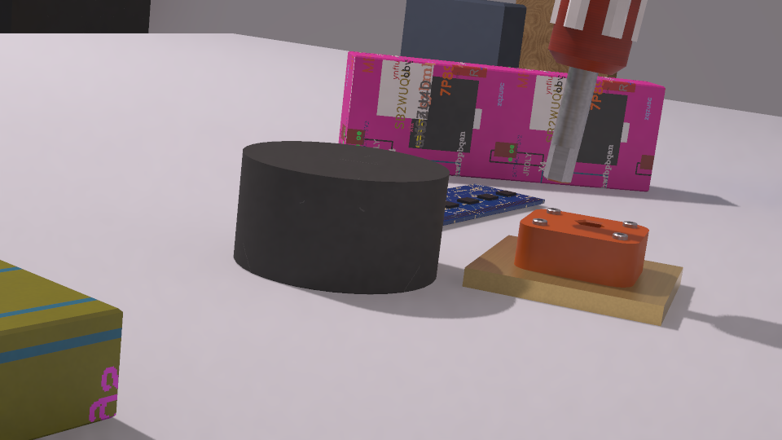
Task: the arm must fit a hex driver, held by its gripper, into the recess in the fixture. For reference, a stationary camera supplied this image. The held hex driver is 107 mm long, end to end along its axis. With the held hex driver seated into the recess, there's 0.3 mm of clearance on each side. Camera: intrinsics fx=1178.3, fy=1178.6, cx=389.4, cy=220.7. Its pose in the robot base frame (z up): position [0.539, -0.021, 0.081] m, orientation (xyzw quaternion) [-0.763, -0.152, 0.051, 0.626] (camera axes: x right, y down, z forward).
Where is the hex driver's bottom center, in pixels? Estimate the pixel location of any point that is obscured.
[556, 180]
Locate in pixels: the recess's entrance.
[591, 223]
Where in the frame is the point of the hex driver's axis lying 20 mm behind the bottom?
[573, 110]
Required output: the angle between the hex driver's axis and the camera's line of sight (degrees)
82
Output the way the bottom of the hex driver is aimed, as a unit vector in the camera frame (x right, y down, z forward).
[-0.21, 0.96, 0.21]
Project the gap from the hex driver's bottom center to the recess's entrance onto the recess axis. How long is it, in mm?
11.4 mm
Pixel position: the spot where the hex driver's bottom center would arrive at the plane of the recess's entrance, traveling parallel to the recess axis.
[550, 220]
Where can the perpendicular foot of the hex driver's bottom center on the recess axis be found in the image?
[597, 184]
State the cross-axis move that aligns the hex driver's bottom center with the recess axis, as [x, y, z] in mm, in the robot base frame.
[10.8, 5.4, 0.0]
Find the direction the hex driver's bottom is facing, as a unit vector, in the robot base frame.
[-0.09, -0.03, -1.00]
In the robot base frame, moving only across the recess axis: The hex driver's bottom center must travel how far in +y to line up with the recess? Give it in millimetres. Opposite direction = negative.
5.4
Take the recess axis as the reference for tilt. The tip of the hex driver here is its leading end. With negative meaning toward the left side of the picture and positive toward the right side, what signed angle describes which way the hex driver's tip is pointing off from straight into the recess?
-5°
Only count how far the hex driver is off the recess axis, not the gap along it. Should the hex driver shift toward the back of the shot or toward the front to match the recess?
Toward the back
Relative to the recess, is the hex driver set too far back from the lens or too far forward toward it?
Too far forward toward the lens, 4.0 mm.
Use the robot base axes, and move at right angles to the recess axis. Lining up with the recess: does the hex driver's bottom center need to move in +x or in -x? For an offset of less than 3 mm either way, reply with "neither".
+x
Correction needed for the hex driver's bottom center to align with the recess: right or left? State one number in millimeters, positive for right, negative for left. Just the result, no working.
11.4
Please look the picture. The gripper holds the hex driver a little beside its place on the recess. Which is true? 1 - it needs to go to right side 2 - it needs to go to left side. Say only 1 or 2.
1
